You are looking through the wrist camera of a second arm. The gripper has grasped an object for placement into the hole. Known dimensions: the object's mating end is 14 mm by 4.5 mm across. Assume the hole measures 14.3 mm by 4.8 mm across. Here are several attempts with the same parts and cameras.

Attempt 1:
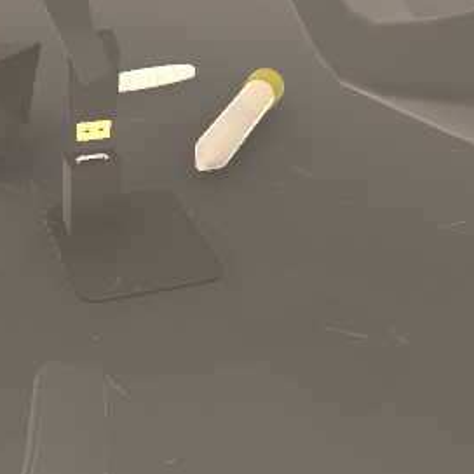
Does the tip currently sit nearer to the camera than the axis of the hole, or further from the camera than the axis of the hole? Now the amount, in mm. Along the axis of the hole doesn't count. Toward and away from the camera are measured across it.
0.0 mm
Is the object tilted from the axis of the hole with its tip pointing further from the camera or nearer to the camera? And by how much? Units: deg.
0°
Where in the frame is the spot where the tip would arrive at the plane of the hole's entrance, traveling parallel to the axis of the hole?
(92, 157)
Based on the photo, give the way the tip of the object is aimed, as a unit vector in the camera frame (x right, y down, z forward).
[-0.04, 0.80, 0.60]
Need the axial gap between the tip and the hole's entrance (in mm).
10.1 mm

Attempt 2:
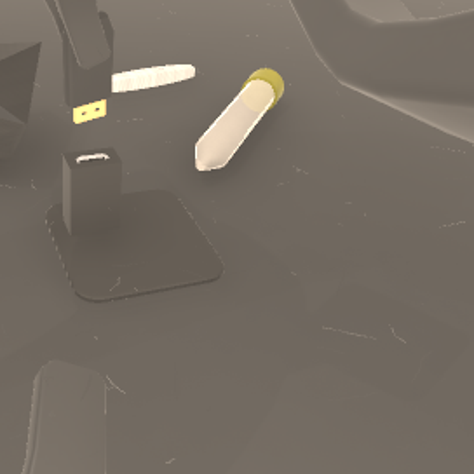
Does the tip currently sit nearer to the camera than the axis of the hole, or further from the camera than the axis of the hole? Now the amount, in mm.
further, 5.3 mm
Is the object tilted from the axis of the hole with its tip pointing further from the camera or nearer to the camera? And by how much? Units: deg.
further, 8°
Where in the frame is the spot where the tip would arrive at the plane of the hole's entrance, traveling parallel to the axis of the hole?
(87, 151)
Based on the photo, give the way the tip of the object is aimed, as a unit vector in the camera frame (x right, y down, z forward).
[-0.03, 0.71, 0.70]
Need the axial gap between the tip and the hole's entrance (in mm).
16.7 mm
